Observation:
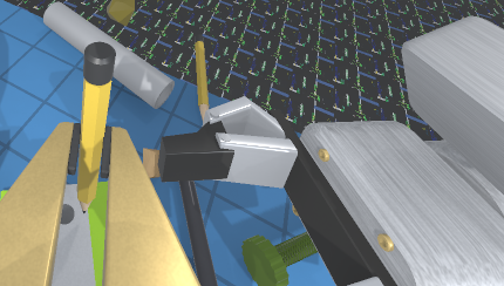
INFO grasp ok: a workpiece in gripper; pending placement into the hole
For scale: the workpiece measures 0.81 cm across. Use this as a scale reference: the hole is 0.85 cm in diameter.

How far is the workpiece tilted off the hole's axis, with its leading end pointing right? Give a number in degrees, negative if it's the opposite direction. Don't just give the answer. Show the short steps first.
Leading end at (84, 212)
50 mm back along its center line: (90, 152)
If it were straight, that would be at (94, 149)
The difference has a component of 3.7 px left
At about 2.92 px/mm, that's 3.7 / 2.92 = 1.3 mm
Its upper end leans asin(1.3 / 50) = 1° that way, so its leading end points right
Answer: +1

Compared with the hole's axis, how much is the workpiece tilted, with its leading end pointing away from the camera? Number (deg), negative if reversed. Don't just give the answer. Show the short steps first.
Leading end at (84, 212)
50 mm back along its center line: (90, 152)
If it were straight, that would be at (94, 149)
The difference has a component of 3.4 px closer to the camera
At about 2.68 px/mm, that's 3.4 / 2.68 = 1.3 mm
Its upper end leans asin(1.3 / 50) = 1° that way, so its leading end points farther from the camera
Answer: +1
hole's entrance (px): (64, 214)
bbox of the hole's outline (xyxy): [55, 204, 74, 224]
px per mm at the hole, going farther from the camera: 2.4
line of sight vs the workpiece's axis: 21°
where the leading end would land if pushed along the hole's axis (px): (83, 217)
